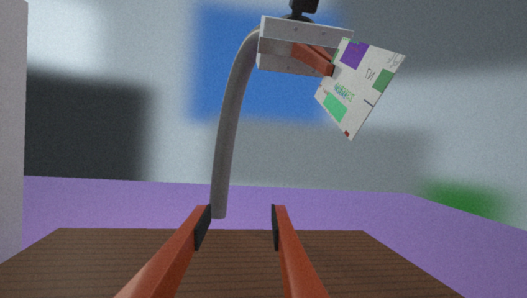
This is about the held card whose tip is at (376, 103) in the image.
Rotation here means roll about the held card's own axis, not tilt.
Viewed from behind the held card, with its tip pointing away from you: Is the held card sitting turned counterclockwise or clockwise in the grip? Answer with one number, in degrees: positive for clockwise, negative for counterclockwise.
-11

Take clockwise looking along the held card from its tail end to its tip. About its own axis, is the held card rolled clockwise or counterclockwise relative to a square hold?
counterclockwise
